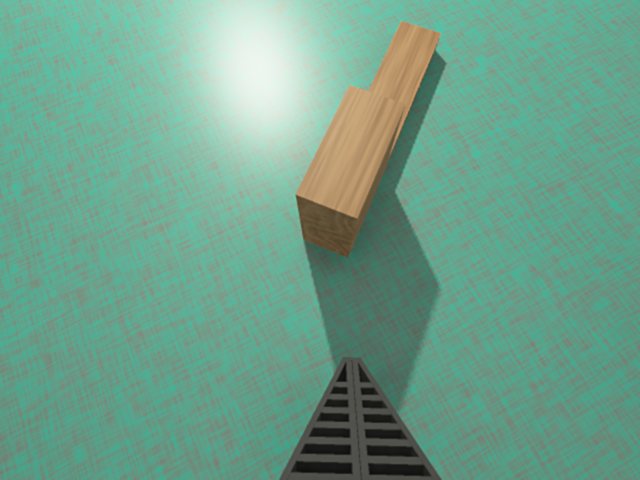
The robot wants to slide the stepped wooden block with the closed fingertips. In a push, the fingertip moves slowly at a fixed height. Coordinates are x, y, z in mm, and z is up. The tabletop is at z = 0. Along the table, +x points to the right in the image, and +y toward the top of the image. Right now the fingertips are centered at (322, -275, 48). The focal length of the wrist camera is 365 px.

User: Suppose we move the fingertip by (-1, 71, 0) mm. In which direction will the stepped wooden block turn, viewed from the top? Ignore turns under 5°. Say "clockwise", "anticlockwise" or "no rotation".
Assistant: no rotation

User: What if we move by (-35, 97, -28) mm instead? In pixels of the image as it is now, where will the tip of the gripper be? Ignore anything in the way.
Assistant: (275, 172)

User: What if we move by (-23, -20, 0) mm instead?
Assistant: (287, 426)

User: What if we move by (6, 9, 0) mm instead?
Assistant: (364, 342)

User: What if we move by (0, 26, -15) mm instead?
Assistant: (346, 302)

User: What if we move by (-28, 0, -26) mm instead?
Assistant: (283, 366)

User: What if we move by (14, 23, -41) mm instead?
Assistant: (372, 316)

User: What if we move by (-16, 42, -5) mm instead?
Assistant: (310, 260)

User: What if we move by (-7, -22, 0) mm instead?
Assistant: (333, 434)
